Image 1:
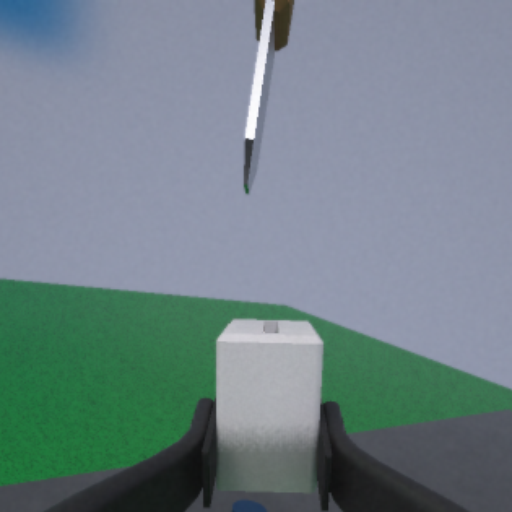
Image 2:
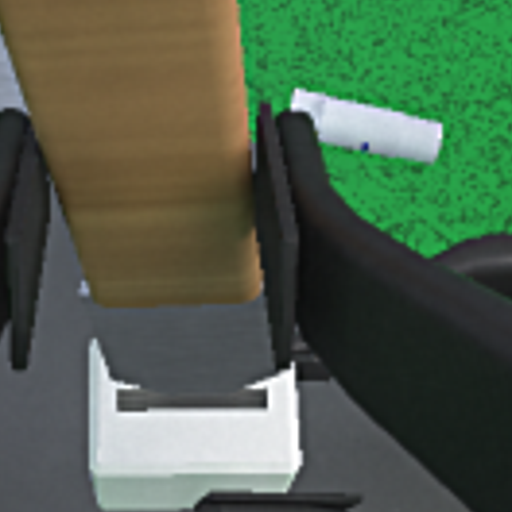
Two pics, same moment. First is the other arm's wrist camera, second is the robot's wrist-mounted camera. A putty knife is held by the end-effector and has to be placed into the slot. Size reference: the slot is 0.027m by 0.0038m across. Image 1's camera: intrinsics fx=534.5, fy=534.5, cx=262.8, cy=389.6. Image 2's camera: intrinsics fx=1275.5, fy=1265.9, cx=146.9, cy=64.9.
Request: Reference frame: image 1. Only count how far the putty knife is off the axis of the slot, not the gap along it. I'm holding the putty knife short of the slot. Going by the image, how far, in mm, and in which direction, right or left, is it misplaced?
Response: 7 mm, left
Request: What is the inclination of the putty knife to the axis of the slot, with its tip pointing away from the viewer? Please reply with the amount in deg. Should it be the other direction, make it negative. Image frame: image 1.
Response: -5.9
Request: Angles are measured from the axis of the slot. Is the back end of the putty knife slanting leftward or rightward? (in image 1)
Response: It slants rightward.
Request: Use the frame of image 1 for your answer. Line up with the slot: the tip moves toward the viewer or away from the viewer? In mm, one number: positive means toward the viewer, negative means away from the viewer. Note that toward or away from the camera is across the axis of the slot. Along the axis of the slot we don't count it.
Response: 0
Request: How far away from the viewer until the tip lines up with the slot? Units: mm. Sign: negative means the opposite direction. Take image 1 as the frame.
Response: 0
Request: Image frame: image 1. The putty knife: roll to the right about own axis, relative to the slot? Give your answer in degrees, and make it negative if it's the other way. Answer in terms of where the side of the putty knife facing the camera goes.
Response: -0.6
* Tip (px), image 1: (246, 189)
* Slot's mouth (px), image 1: (270, 326)
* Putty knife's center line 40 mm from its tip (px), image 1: (272, 17)
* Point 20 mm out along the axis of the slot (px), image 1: (273, 247)
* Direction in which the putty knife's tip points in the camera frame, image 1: [-0.16, 0.98, 0.12]
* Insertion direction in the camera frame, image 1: [-0.02, 0.97, 0.23]
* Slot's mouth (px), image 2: (191, 399)
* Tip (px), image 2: (200, 391)
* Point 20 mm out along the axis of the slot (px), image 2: (194, 370)
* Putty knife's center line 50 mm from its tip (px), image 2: (166, 235)
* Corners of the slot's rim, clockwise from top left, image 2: (115, 389), (267, 387), (268, 409), (115, 411)
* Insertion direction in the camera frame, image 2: [0.01, 0.47, 0.88]
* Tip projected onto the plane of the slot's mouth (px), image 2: (194, 439)
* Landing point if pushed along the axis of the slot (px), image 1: (244, 326)
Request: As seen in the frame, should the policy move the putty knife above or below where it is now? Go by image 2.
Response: Above
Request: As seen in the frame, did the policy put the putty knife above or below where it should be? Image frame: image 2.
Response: Below
